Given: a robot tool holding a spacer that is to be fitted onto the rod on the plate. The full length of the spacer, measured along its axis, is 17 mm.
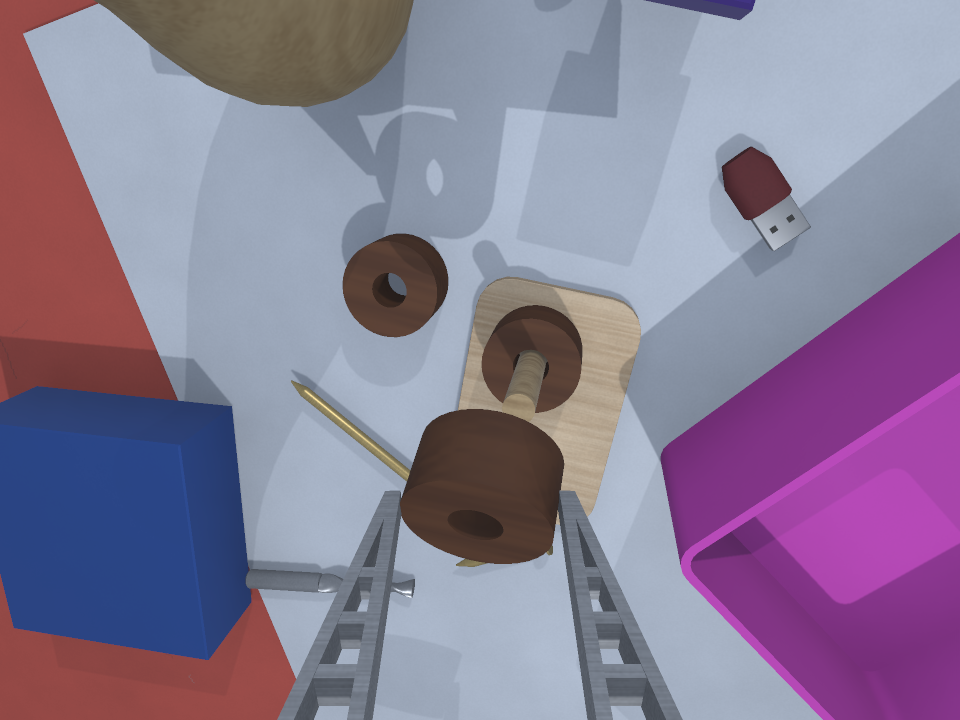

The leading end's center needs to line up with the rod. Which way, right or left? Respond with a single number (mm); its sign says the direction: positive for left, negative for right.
-2.8
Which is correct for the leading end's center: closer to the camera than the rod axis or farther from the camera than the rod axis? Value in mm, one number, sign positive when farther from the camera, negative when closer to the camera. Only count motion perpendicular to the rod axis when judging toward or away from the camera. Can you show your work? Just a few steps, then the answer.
Leading end at [492, 454], rod at [518, 409]
Gap along the axis ≈ 33.2 mm
Pushed straight on, it lands at [511, 396]
Its miss has a component of 9.7 px closer to the camera
Scale that way ≈ 3.5 px/mm
Offset = 9.7 / 3.5 = 2.8 mm
Answer: -2.8
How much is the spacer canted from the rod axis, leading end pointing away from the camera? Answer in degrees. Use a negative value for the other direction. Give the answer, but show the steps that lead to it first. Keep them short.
If it were straight, the spacer would be seen about 28° from end-on
It's seen about 56° from end-on
Its back end leans 56 - 28 = 28° farther from the camera, so its leading end points closer to the camera
Answer: -28
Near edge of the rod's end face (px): [523, 394]
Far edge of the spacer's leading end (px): [479, 490]
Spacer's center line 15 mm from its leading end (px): [477, 515]
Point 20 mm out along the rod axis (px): [508, 442]
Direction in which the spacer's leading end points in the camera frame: [0.21, -0.72, 0.67]
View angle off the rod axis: 24°
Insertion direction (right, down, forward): [0.17, -0.32, 0.93]
